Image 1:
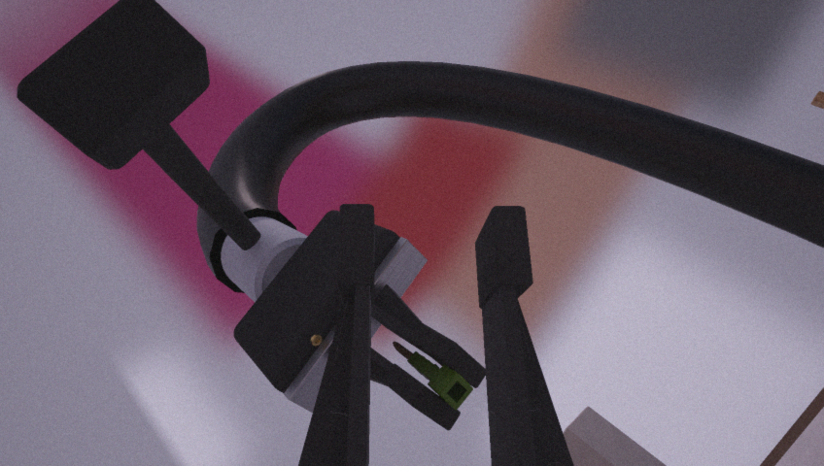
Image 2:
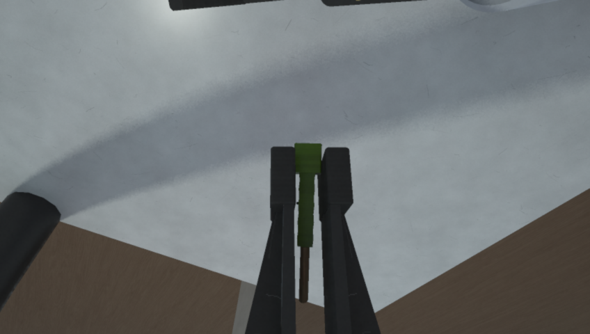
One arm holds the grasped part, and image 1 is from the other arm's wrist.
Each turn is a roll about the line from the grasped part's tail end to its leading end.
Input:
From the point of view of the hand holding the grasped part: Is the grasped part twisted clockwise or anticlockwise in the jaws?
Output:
Anticlockwise
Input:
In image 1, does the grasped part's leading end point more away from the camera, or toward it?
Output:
Toward
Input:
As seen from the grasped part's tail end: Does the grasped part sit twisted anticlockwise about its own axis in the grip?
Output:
Yes
